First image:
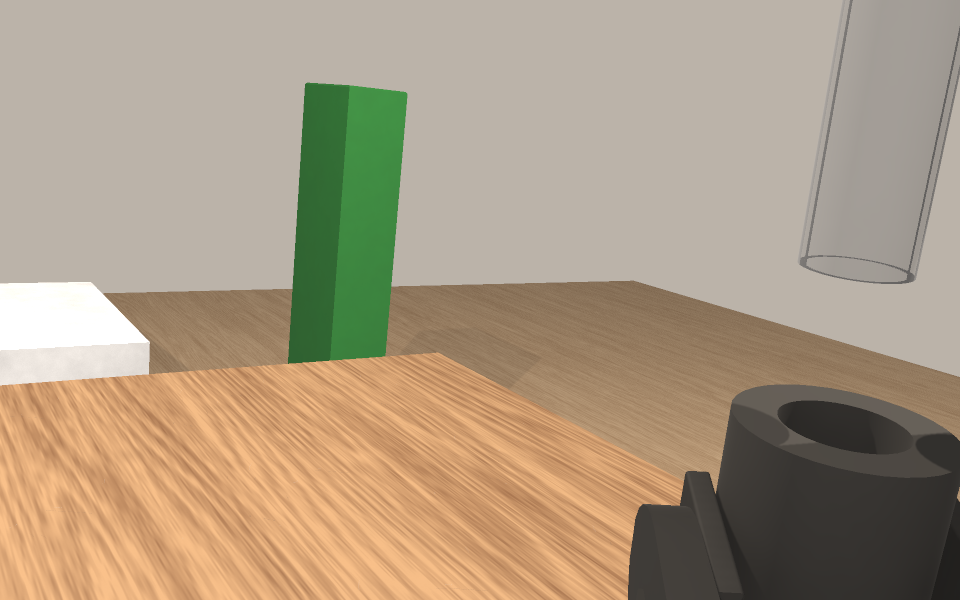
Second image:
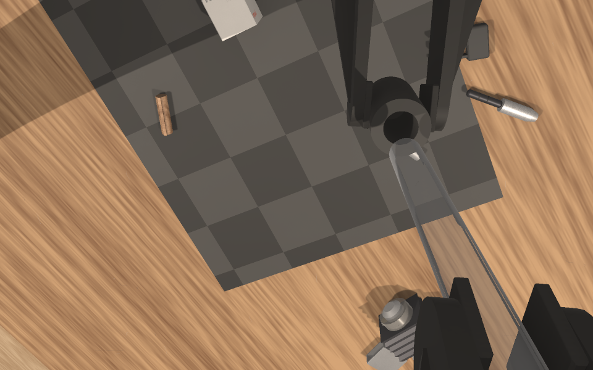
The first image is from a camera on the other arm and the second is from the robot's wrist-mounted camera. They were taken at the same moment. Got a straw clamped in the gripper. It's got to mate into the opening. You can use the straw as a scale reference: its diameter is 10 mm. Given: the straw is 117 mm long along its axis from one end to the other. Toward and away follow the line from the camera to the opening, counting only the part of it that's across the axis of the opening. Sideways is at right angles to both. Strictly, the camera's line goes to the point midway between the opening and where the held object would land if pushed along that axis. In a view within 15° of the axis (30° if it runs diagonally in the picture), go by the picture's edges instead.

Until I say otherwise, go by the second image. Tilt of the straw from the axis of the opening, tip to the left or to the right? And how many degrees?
1° left

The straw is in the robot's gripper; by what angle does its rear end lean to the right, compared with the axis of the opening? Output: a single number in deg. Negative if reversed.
1

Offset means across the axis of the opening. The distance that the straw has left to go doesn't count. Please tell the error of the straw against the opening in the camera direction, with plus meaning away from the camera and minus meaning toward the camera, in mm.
+4 mm

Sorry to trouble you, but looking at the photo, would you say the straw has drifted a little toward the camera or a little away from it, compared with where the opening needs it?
away

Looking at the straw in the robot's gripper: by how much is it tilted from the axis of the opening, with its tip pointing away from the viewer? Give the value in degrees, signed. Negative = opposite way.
0
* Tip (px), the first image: (855, 268)
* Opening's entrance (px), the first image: (843, 425)
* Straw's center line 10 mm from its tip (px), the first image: (877, 157)
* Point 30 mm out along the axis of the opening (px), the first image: (916, 82)
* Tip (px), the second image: (405, 153)
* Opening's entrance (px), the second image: (400, 128)
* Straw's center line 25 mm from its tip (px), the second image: (420, 184)
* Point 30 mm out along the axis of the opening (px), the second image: (414, 160)
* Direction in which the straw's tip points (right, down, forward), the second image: [0.03, -0.38, 0.92]
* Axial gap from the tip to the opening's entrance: 14 mm
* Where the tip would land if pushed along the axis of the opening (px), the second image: (399, 139)
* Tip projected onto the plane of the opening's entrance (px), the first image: (826, 408)

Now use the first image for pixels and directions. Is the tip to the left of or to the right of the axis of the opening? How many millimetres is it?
2 mm left
